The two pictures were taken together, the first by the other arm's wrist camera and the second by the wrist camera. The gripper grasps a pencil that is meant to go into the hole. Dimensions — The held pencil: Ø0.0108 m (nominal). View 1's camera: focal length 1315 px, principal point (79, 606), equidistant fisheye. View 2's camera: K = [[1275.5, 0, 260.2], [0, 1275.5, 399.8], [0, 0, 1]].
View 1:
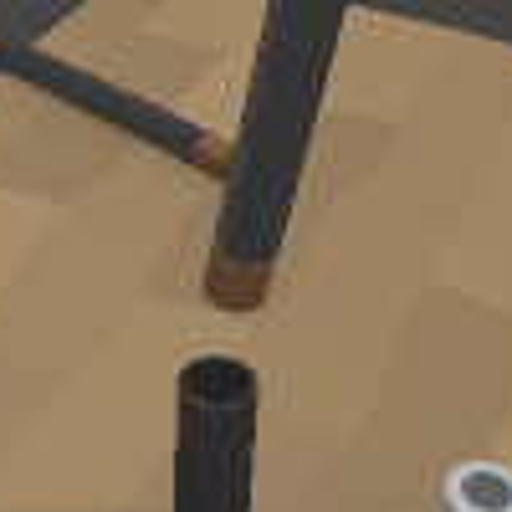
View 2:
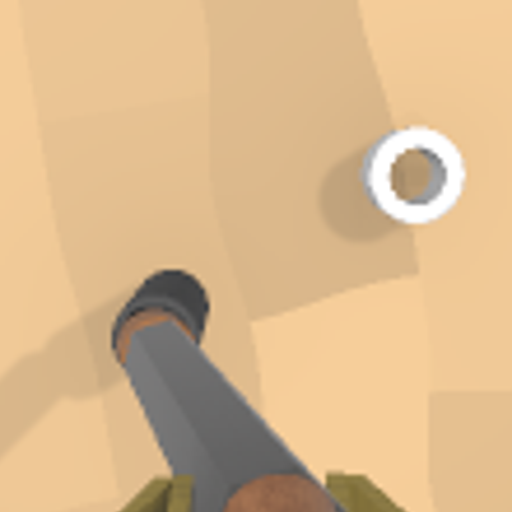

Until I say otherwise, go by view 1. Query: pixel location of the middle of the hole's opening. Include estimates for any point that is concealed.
(217, 381)
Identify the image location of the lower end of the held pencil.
(232, 295)
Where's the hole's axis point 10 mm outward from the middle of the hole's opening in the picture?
(219, 336)
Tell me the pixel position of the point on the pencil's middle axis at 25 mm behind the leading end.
(263, 177)
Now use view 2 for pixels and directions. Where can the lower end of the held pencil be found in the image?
(153, 345)
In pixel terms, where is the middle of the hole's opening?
(155, 339)
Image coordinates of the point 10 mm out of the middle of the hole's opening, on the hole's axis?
(150, 349)
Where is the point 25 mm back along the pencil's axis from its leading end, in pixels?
(171, 373)
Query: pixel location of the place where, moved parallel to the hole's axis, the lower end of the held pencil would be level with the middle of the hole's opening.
(161, 327)
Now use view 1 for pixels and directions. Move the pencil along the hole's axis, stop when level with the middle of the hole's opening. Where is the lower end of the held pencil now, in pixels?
(228, 377)
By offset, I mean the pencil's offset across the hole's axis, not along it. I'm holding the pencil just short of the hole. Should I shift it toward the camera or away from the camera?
I should shift it toward the camera.
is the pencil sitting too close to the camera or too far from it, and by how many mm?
too far from the camera, 1.1 mm
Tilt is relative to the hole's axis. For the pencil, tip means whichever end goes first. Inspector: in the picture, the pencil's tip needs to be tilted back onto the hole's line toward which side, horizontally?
Right
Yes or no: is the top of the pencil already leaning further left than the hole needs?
no
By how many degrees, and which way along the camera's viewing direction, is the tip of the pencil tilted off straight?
5° away from the camera
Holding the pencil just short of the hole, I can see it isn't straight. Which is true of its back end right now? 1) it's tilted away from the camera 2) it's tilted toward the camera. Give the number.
2
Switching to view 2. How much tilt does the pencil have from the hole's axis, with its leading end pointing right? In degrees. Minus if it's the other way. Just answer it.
-10
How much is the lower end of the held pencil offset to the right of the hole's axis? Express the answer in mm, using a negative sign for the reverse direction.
+1.0
